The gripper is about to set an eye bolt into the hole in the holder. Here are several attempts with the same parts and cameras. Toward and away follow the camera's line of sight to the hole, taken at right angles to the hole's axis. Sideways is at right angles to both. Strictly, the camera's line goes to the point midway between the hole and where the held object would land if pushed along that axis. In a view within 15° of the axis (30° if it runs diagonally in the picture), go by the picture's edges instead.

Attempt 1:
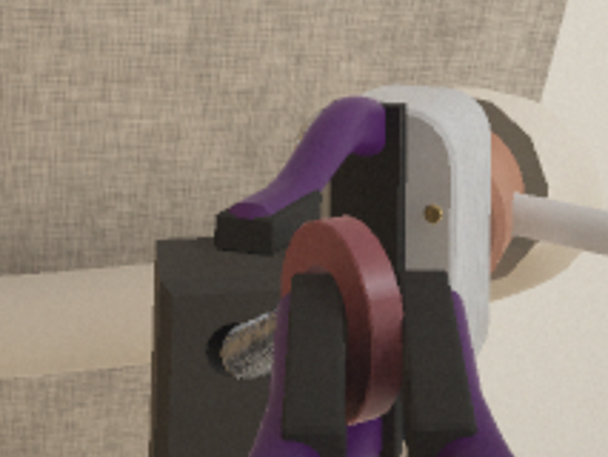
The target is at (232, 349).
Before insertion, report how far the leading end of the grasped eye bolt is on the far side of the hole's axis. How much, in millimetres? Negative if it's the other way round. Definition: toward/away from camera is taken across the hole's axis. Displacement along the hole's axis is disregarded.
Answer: -3.1
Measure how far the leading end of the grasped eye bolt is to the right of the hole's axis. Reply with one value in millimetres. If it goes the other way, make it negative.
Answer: 1.7
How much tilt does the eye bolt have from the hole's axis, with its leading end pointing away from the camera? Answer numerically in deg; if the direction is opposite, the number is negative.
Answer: 22
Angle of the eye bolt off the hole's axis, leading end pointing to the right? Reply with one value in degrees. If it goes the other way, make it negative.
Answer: -23

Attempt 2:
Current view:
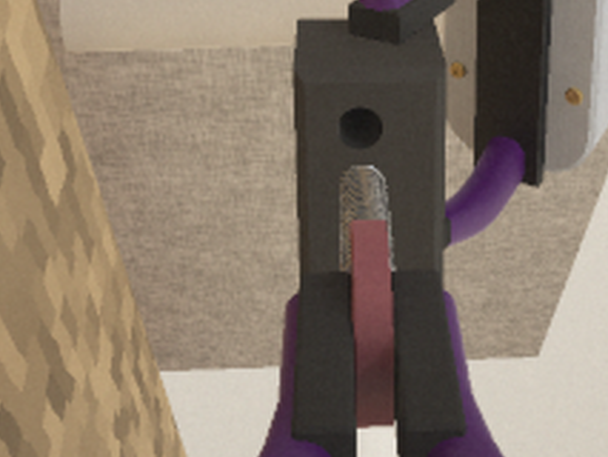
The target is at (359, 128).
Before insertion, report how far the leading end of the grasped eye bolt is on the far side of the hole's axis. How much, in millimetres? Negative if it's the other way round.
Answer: -0.1
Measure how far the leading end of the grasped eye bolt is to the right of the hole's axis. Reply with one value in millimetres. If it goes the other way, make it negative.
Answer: 0.0
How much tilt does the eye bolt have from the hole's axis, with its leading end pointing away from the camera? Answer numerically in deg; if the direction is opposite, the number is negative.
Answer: 0
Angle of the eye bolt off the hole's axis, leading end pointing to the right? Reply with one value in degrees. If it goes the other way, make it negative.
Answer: 0

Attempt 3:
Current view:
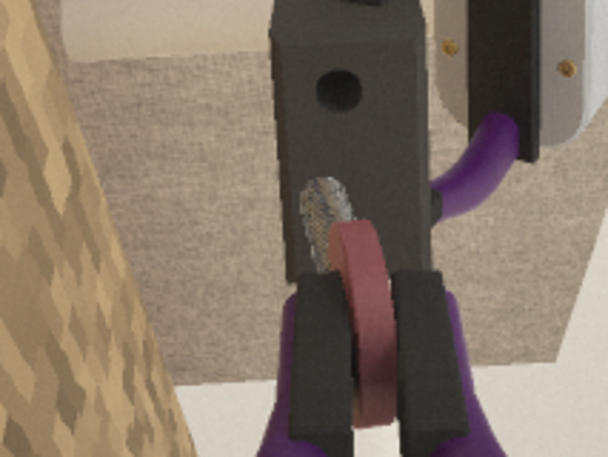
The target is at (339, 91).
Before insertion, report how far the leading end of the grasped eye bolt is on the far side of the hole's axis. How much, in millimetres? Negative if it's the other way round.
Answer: 10.8
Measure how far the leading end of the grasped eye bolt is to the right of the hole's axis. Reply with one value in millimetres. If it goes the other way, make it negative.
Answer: -2.8
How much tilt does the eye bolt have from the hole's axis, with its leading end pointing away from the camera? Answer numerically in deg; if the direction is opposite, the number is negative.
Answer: 3
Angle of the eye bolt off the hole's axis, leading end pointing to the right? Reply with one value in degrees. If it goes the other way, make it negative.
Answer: -9

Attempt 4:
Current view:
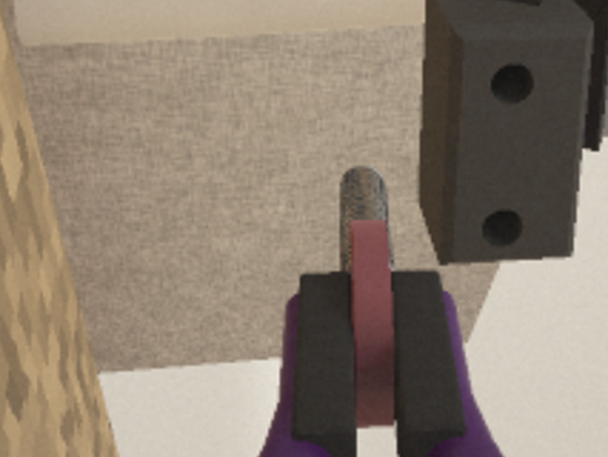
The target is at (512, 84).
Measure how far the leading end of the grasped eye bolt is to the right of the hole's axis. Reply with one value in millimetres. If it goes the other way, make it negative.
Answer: -32.1
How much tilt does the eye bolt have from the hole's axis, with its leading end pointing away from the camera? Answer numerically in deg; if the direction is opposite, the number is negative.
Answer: 2
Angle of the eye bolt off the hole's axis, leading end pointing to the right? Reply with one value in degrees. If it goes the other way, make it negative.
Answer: 5

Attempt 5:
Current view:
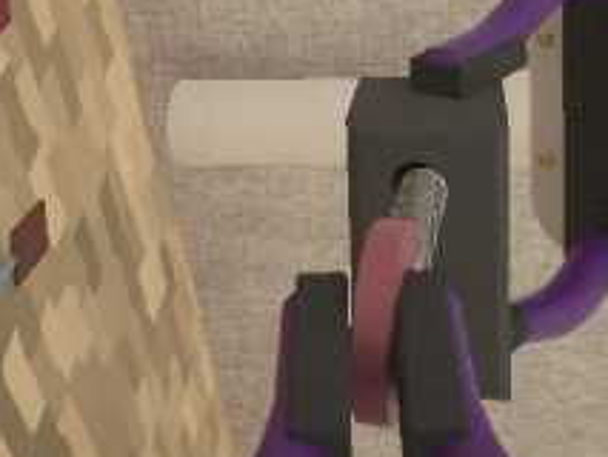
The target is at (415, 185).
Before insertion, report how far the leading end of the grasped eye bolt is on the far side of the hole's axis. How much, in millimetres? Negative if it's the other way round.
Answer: -3.6
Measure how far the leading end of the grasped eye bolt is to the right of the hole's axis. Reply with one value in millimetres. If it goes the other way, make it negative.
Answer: 1.5
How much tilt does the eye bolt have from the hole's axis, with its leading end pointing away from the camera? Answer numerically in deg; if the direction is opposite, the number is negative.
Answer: -8
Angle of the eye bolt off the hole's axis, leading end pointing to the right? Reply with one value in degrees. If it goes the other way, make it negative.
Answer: 6

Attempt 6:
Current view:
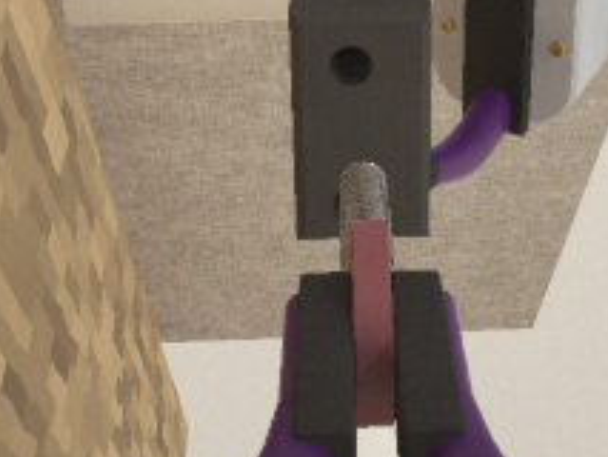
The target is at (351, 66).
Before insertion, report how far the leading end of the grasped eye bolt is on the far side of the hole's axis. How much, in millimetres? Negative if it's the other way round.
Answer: 4.8
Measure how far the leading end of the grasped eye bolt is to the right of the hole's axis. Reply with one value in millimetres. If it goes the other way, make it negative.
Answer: 1.1
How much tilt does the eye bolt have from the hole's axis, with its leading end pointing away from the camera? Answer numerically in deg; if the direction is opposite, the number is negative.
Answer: 0
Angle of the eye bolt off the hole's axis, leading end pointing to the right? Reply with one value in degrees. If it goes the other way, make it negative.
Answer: 0

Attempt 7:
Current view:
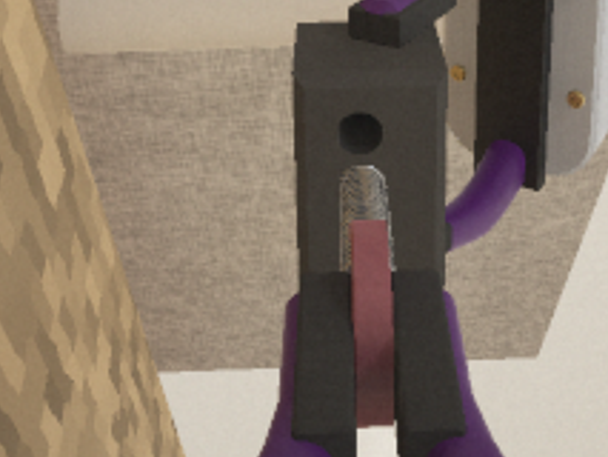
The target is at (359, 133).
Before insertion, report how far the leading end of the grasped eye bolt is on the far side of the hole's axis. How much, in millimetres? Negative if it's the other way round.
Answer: 0.0
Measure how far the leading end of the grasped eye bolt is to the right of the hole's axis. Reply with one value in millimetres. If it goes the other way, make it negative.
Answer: 0.0
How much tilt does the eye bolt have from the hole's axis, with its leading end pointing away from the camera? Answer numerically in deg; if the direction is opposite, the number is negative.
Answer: 0
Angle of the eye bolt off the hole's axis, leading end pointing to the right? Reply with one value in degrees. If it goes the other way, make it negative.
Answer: 0

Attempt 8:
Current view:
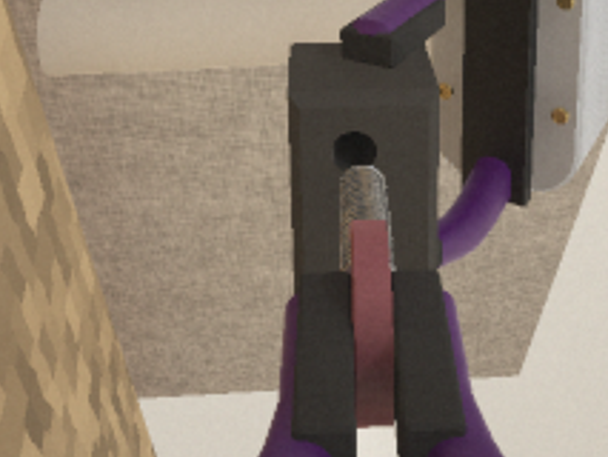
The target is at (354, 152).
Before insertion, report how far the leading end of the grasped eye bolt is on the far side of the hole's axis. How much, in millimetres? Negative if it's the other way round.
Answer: -4.8
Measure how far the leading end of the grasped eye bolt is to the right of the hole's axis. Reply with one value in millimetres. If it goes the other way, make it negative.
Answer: 0.9
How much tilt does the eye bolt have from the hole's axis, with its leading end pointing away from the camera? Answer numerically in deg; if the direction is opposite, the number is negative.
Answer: -1
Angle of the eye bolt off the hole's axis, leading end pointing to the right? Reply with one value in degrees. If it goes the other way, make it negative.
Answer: 2
